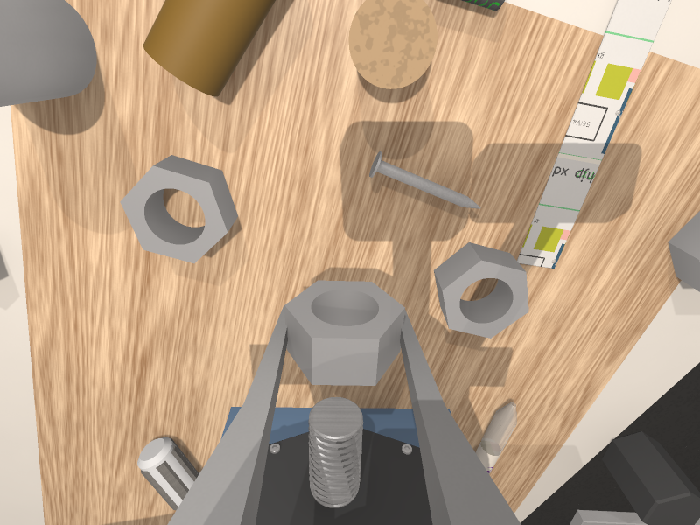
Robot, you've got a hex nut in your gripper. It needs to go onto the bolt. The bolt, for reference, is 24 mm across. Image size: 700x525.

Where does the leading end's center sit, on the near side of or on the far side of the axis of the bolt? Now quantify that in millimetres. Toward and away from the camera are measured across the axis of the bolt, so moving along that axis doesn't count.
0 mm
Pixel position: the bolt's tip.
(335, 415)
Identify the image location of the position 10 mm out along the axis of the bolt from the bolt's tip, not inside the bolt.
(336, 398)
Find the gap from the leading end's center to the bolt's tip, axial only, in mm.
35 mm
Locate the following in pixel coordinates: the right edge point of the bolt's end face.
(361, 416)
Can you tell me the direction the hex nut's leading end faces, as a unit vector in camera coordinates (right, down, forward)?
[-0.03, 0.89, 0.45]
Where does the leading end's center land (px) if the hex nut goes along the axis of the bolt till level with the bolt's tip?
(341, 415)
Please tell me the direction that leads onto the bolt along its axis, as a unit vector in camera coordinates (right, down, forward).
[-0.03, 0.89, 0.45]
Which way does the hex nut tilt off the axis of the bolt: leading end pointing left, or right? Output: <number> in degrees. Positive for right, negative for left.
0
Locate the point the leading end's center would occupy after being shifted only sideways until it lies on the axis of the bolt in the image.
(336, 350)
